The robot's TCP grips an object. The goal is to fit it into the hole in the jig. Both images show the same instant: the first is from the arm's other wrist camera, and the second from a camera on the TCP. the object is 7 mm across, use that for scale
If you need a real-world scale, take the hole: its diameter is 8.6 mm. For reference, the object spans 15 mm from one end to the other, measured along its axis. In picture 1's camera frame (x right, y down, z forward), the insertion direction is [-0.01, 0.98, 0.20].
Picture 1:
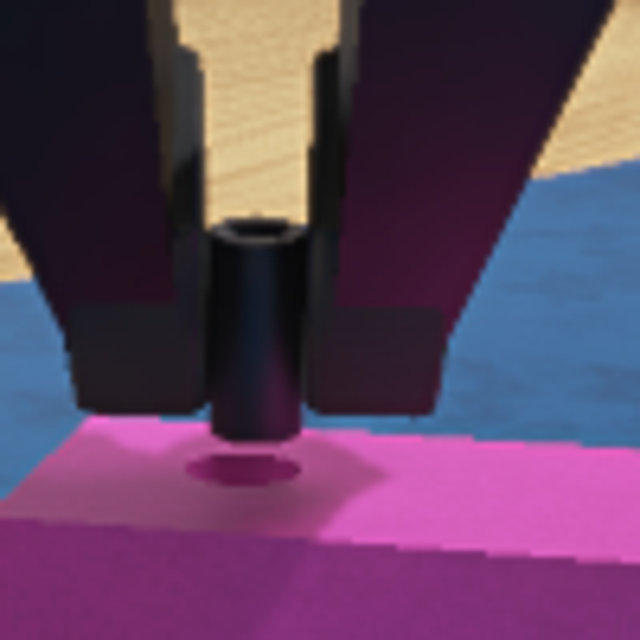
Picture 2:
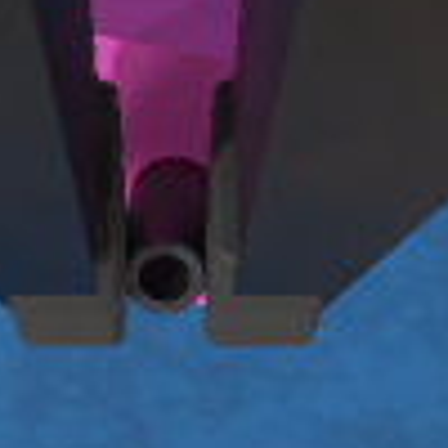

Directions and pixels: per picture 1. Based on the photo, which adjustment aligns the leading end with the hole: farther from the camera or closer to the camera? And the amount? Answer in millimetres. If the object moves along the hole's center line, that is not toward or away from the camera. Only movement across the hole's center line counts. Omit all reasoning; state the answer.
1.0 mm farther
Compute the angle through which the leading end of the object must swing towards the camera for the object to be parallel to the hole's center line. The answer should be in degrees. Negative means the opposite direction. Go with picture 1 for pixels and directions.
6.5
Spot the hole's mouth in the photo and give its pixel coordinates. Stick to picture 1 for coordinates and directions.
[243, 469]
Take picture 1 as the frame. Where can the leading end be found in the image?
[254, 427]
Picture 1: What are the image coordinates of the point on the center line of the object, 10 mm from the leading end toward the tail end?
[257, 297]
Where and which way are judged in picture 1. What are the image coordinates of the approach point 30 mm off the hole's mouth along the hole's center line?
[246, 61]
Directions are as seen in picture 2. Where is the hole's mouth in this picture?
[174, 196]
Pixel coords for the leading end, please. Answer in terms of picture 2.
[166, 205]
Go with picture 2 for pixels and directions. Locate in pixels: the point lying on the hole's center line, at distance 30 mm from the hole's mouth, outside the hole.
[177, 387]
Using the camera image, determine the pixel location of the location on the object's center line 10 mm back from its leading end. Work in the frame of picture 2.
[165, 252]
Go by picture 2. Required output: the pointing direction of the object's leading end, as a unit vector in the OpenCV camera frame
[0.01, -0.46, 0.89]
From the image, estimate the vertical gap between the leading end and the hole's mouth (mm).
3.5
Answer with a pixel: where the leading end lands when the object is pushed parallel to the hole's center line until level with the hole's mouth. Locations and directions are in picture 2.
[166, 187]
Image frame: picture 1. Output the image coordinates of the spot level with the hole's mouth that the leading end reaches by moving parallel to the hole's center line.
[254, 473]
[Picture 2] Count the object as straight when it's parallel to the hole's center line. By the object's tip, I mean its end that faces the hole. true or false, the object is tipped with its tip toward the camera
false
